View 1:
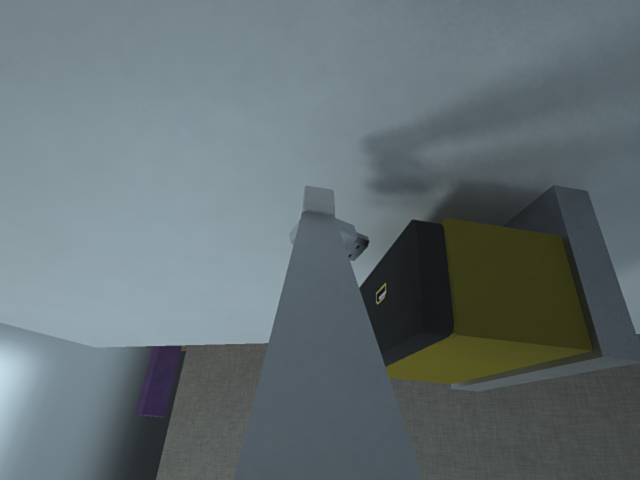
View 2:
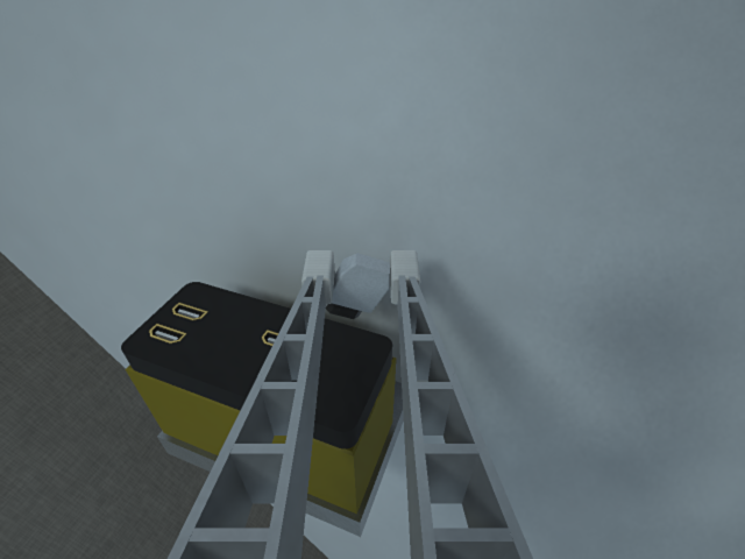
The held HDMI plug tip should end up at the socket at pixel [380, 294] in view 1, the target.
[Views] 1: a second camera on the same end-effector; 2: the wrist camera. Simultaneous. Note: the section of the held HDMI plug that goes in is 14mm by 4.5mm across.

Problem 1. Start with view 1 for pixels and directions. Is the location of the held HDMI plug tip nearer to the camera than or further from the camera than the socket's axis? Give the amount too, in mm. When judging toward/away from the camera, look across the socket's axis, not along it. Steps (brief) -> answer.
View 1: leading end at (360, 250), socket at (380, 294)
View 2: leading end at (341, 312), socket at (279, 340)
Let g be the gap along the axis, d the offset away from view 1's camera, and s the offset downward in view 1
s ≈ -19.2 mm
In view 1 it looks 11.1 mm out along the axis: 0.96 g + 0.3 d + 0.02 s = 11.1
In view 2 it looks 5.4 mm out along the axis: 0.68 g + 0.66 d - 0.33 s = 5.4
Solving: g = 18.3 mm, d = -20.3 mm
Answer: 20.3 mm nearer
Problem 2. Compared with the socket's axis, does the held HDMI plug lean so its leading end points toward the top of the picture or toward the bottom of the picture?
down
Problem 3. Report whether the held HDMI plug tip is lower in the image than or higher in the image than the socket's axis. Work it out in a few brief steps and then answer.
Leading end at (360, 250), socket at (380, 294)
Gap along the axis ≈ 18.1 mm
Pushed straight in, it lands at (398, 256)
Its miss has a component of 40.4 px toward the top of the picture
Scale that way ≈ 2.1 px/mm
Offset = 40.4 / 2.1 = 19.2 mm
Answer: higher
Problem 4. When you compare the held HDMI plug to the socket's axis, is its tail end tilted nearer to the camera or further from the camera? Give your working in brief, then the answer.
If it were straight, the held HDMI plug would be seen about 77° from end-on
It's seen about 54° from end-on
Its tail end leans 77 - 54 = 23° nearer to the camera, so its leading end points further from the camera
Answer: nearer
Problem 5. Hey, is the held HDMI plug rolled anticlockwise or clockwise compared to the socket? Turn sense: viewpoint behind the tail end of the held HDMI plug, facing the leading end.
anticlockwise
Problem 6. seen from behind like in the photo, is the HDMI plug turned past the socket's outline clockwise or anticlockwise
anticlockwise
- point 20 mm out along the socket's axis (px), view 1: (342, 289)
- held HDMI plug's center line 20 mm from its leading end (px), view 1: (323, 237)
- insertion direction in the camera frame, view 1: [0.98, 0.14, 0.12]
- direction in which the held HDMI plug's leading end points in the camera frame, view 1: [0.82, 0.29, 0.49]
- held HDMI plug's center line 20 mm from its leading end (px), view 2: (359, 284)
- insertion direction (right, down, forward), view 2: [0.00, 0.76, 0.65]
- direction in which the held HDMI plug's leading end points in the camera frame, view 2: [-0.38, 0.57, 0.73]
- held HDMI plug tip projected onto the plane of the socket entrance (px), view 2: (343, 342)
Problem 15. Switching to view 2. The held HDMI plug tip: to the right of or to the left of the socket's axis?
right
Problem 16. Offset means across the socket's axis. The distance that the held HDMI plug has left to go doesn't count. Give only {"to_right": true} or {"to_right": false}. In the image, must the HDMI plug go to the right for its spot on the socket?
{"to_right": false}
